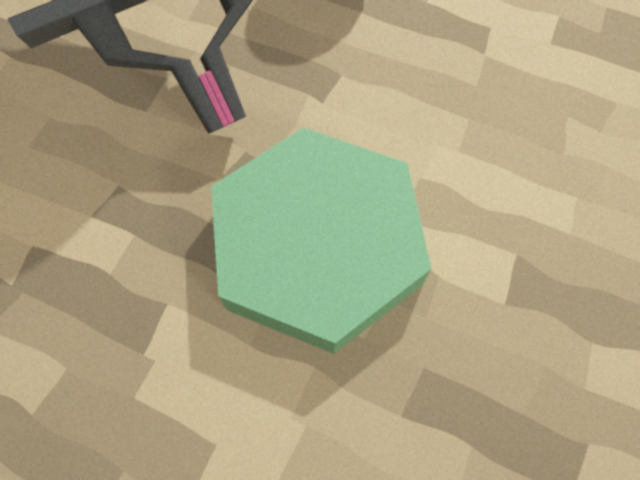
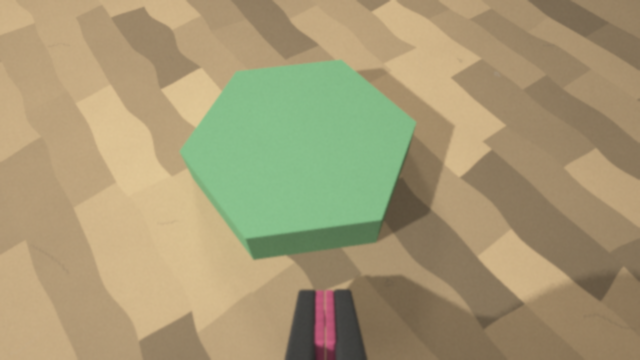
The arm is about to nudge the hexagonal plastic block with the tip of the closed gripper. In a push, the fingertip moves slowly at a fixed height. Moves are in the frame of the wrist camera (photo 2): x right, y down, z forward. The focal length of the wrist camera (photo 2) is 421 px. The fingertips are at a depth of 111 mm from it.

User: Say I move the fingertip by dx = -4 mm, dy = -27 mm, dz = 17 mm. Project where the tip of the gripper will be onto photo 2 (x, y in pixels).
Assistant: (311, 203)

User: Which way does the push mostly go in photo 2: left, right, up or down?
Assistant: up

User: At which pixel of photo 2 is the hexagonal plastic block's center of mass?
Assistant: (301, 151)

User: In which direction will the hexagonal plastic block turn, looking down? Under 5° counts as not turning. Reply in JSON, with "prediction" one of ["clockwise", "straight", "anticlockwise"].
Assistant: {"prediction": "straight"}
